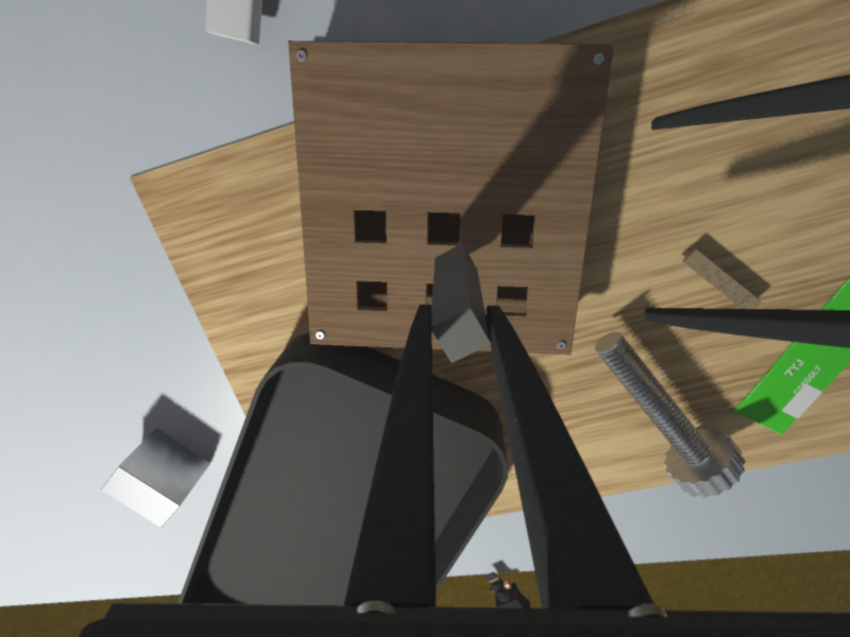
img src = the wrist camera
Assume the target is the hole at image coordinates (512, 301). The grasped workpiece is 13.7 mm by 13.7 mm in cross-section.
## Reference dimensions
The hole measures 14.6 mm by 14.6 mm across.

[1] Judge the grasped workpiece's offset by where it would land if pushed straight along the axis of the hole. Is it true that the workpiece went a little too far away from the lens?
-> No
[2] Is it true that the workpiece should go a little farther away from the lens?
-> Yes
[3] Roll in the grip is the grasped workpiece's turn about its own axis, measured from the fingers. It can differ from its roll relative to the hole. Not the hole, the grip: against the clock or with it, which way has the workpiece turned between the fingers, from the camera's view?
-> against
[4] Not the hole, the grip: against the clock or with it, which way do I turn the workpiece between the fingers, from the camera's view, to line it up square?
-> with
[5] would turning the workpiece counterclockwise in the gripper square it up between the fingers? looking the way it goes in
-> no
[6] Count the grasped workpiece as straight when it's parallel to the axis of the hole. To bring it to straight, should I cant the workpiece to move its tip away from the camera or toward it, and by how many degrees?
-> Tip away from the camera, 2°
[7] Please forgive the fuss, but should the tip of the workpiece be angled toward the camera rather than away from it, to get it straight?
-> No
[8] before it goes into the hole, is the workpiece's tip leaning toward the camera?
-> yes
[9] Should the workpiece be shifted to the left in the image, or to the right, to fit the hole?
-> It should be shifted to the right.
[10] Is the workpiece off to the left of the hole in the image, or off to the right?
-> It's off to the left.
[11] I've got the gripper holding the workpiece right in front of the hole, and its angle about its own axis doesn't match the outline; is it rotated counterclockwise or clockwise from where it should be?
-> It's rotated 31° counterclockwise from where it should be.
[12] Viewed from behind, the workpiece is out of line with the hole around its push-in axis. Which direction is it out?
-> Counterclockwise
